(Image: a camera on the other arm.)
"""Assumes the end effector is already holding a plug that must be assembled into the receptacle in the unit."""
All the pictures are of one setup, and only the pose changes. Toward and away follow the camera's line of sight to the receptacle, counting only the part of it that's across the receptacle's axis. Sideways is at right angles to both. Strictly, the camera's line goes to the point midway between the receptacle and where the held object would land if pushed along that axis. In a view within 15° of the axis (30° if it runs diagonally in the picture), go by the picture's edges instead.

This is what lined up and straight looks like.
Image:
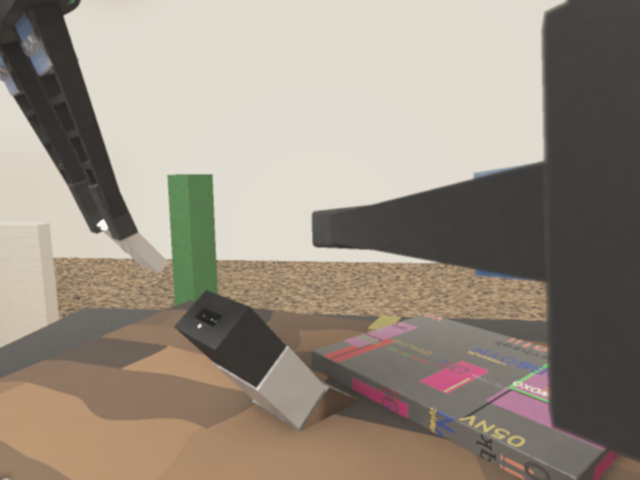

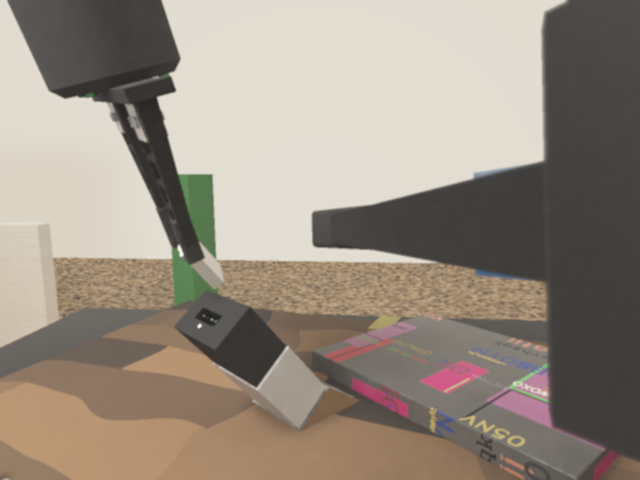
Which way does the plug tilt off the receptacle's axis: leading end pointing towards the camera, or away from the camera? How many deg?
1° away
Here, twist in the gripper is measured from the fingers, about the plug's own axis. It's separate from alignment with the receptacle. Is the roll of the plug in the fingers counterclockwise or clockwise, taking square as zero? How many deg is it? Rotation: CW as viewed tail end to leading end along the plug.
18° clockwise
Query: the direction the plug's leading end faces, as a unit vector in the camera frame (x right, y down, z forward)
[0.47, 0.68, 0.56]

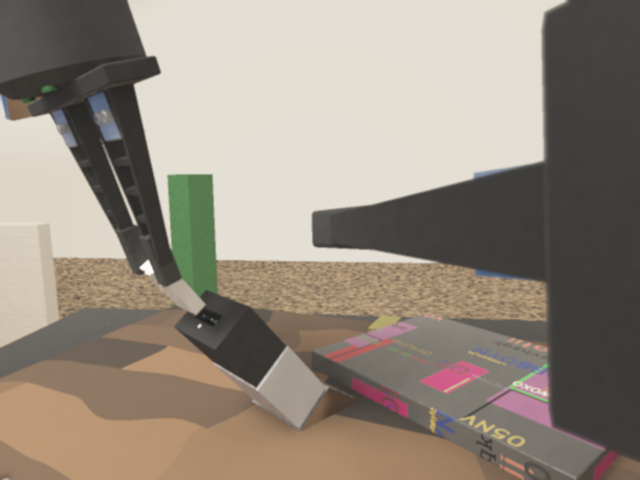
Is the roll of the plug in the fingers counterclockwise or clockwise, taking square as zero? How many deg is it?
0°
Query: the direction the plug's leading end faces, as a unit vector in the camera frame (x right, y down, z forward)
[0.45, 0.72, 0.53]

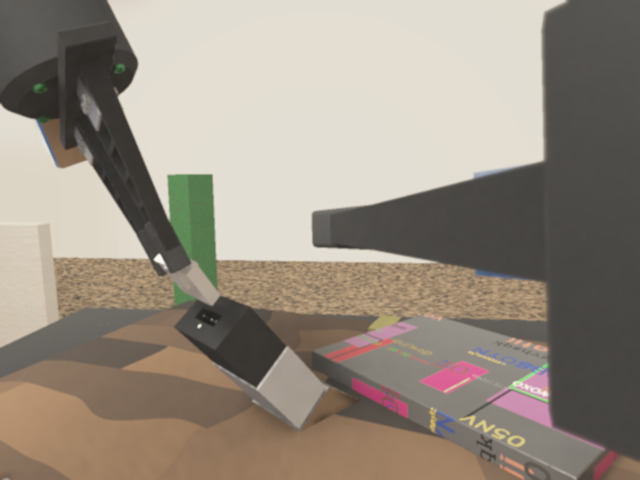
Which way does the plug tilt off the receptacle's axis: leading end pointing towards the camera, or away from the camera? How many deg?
20° away
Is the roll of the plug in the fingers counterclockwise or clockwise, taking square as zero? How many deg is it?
3° counterclockwise
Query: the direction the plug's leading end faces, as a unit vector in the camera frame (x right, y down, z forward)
[0.22, 0.60, 0.77]
